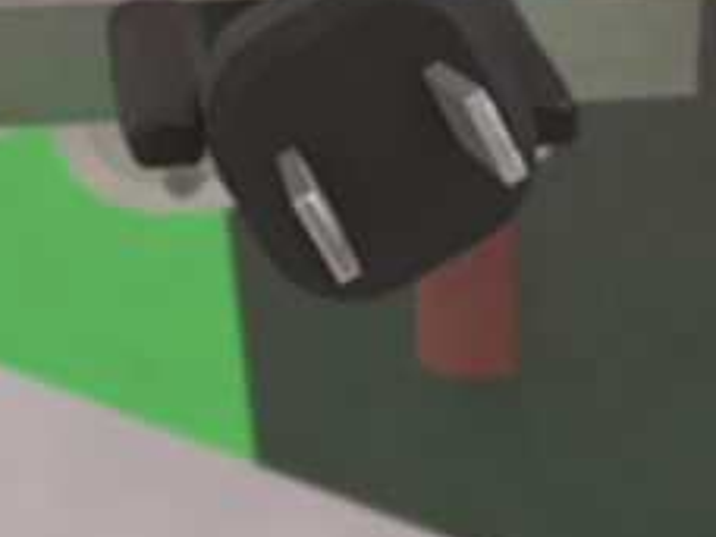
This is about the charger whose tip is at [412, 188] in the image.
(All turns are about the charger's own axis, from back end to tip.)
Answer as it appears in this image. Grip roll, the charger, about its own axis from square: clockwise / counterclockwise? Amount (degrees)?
27° counterclockwise

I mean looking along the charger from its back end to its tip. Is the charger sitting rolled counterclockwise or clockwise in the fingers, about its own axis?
Clockwise

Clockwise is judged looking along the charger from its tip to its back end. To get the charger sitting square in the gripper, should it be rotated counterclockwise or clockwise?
Clockwise
